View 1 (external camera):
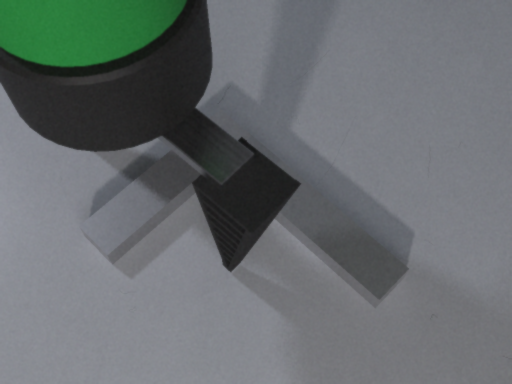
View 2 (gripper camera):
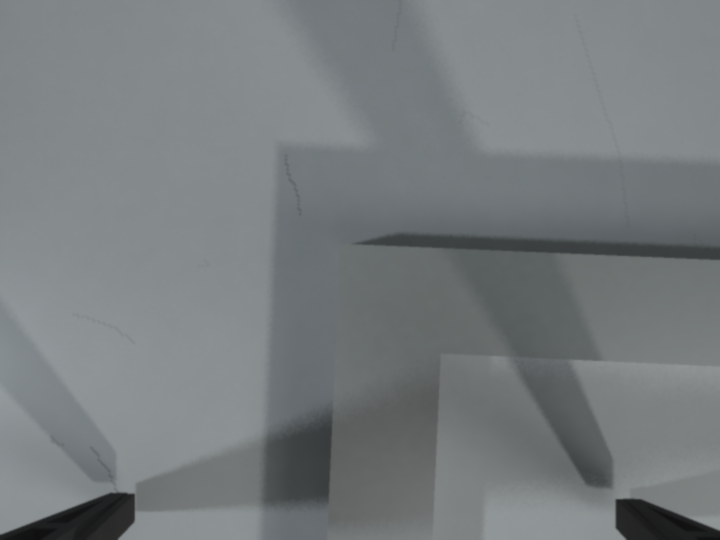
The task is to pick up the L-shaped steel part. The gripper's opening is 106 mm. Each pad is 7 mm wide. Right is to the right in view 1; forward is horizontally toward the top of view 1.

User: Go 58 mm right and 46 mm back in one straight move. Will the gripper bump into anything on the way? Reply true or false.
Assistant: true
